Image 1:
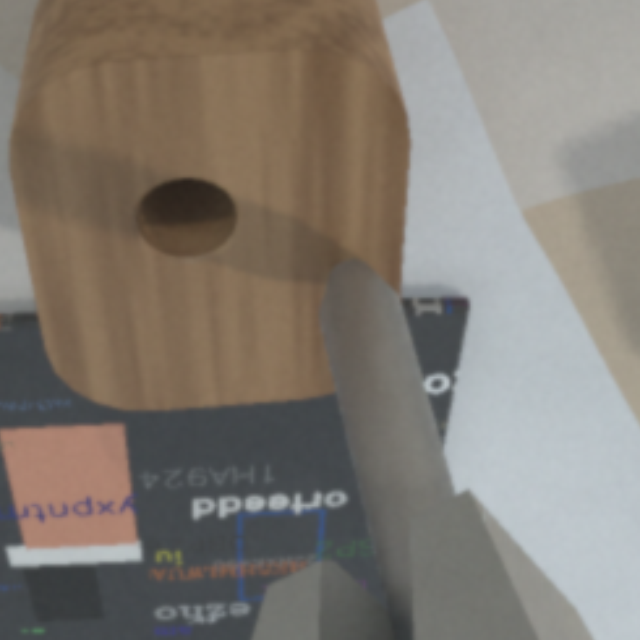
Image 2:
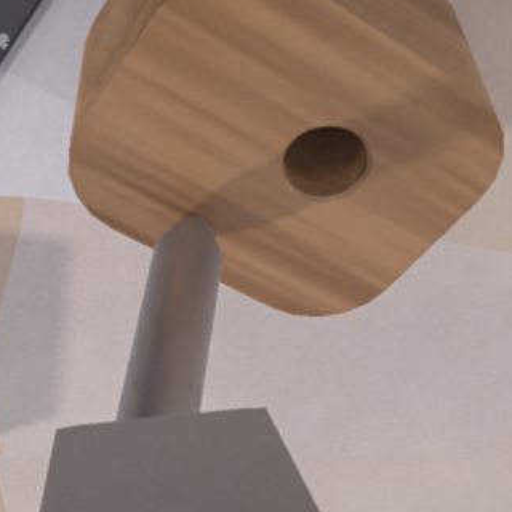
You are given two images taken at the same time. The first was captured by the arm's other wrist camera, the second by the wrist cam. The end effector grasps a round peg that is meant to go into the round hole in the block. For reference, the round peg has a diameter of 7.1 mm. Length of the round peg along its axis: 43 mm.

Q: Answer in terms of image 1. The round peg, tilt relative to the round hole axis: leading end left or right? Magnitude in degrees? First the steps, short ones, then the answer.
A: Leading end at x=350, y=273
20 mm back along its center line: x=398, y=458
If it were straight, that would be at x=381, y=445
The difference has a component of 17.1 px right
At about 12.88 px/mm, that's 17.1 / 12.88 = 1.3 mm
Its tail end leans asin(1.3 / 20) = 4° that way, so its leading end points left
Final answer: left, 4°
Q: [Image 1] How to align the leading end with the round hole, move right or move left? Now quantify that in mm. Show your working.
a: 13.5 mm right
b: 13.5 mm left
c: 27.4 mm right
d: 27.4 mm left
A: Leading end at x=350, y=273, round hole at x=186, y=221
Gap along the axis ≈ 0.4 mm
Pushed straight in, it lands at x=349, y=271
Its miss has a component of 157.0 px right
Scale that way ≈ 11.64 px/mm
Offset = 157.0 / 11.64 = 13.5 mm
Final answer: b
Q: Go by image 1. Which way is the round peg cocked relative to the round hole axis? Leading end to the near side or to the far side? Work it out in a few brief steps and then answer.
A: If it were straight, the round peg would be seen about 42° from end-on
It's seen about 48° from end-on
Its tail end leans 48 - 42 = 6° to the far side, so its leading end points to the near side
Final answer: near side
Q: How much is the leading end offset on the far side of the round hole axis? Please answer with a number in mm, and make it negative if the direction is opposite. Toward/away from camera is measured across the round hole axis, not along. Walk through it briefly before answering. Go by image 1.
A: Image 1: leading end at x=350, y=273, round hole at x=186, y=221
Image 2: leading end at x=192, y=230, round hole at x=325, y=164
Let g be the gap along the axis, d the offset away from image 1's camera, and s the offset to the right in image 1
s ≈ 13.5 mm
In image 1 it looks 5.0 mm out along the axis: 0.62 g + 0.78 d - 0.08 s = 5.0
In image 2 it looks 4.2 mm out along the axis: 0.58 g - 0.55 d + 0.6 s = 4.2
Solving: g = 0.4 mm, d = 7.5 mm
Final answer: 7.5
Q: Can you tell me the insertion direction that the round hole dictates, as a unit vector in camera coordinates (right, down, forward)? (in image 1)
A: [-0.17, -0.73, 0.66]
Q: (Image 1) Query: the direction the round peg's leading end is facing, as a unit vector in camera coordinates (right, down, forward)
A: [-0.23, -0.79, 0.57]
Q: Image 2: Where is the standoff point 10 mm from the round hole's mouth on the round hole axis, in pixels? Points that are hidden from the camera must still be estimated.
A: x=336, y=226
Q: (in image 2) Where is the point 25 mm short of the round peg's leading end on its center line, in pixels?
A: x=159, y=408
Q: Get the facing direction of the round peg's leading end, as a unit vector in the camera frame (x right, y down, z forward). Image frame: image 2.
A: [0.13, -0.68, 0.72]
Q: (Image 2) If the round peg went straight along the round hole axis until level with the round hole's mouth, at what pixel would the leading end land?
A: x=192, y=228
